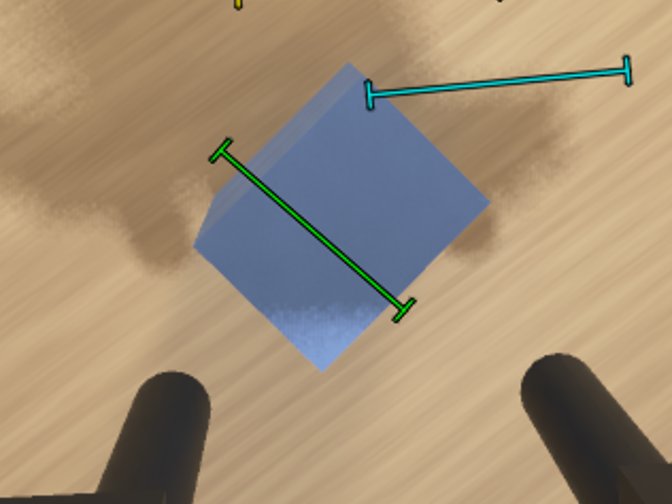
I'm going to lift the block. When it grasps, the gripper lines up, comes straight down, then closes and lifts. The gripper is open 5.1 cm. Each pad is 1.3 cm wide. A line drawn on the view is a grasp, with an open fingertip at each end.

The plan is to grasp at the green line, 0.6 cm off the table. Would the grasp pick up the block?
Yes.
